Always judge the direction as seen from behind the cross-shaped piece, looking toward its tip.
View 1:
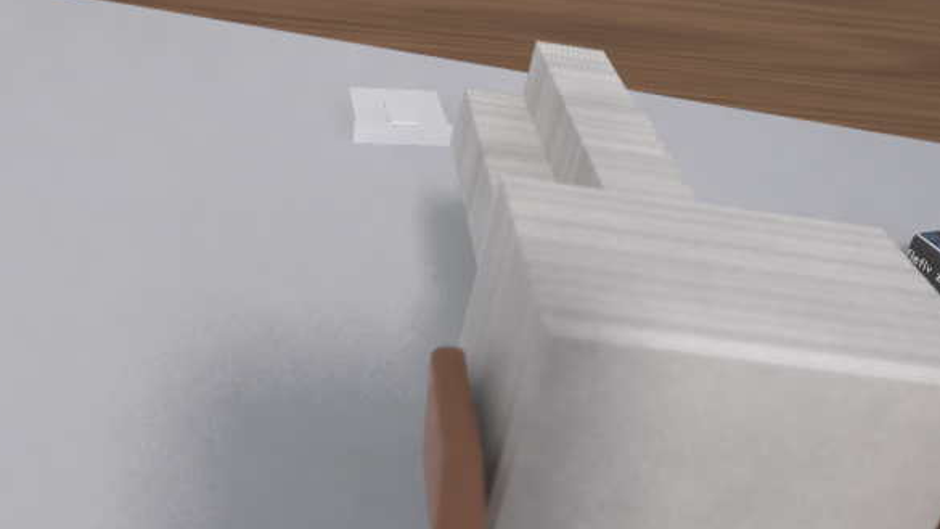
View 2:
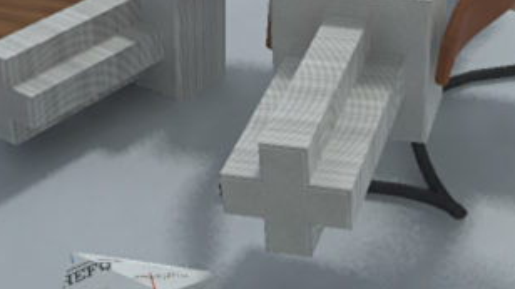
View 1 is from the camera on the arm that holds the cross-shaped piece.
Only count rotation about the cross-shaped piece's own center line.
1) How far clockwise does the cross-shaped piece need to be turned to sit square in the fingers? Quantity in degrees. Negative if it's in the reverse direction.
-7

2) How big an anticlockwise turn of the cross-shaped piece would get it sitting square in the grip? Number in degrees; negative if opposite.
7
